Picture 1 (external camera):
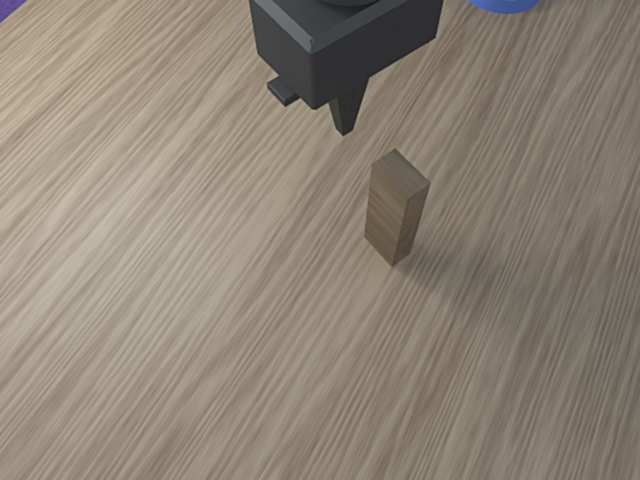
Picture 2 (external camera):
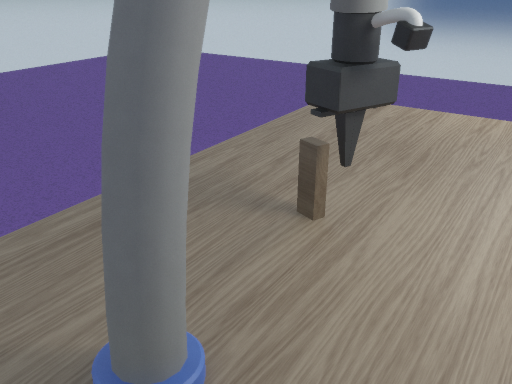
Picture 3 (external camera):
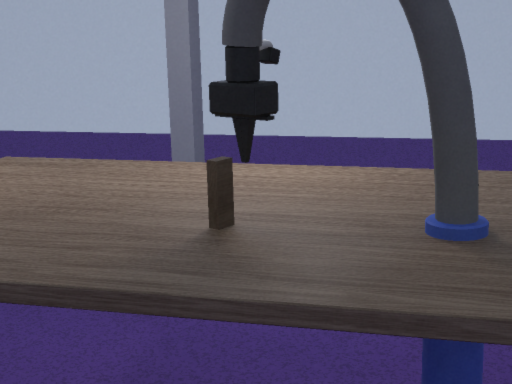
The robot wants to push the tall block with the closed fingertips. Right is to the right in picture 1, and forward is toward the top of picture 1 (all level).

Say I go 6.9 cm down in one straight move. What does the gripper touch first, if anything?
Nothing
